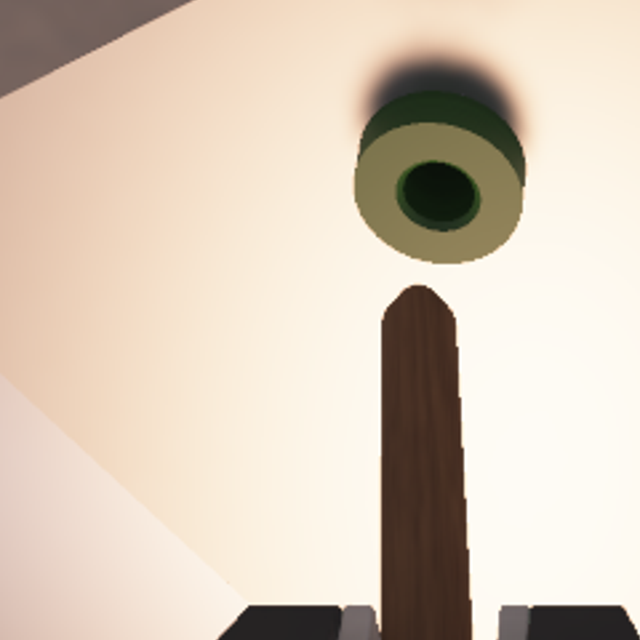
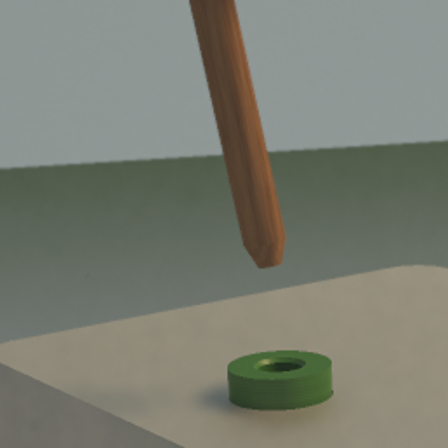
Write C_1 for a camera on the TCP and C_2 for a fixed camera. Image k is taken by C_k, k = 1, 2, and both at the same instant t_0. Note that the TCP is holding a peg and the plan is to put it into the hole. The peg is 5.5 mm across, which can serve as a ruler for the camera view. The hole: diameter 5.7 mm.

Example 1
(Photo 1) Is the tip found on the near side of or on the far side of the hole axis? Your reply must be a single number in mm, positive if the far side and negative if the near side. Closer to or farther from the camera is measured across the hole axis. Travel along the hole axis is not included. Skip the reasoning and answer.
-0.5
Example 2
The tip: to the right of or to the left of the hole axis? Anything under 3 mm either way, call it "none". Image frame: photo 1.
none
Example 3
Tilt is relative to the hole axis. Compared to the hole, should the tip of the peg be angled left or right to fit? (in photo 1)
Right.
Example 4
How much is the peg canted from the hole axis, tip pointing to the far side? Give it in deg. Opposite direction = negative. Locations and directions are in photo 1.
+10
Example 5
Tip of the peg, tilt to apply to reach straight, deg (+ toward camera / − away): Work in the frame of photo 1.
10°
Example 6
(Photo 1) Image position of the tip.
(418, 301)
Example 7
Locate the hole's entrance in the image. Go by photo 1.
(438, 196)
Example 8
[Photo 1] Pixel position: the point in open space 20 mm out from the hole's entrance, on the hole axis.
(414, 368)
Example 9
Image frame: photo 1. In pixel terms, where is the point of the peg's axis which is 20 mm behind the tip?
(422, 463)
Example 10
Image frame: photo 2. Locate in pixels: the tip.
(270, 265)
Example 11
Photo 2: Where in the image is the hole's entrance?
(279, 364)
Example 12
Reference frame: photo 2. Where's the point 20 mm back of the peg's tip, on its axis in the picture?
(236, 111)
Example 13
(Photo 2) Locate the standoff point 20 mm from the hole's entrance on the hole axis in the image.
(271, 214)
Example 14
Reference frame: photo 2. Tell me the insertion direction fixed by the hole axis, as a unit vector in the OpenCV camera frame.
[-0.01, 0.96, 0.29]
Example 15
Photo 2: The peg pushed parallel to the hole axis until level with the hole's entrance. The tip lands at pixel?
(275, 365)
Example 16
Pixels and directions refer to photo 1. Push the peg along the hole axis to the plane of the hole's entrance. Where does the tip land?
(434, 190)
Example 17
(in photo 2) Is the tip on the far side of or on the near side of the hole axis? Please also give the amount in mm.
near side, 0.3 mm
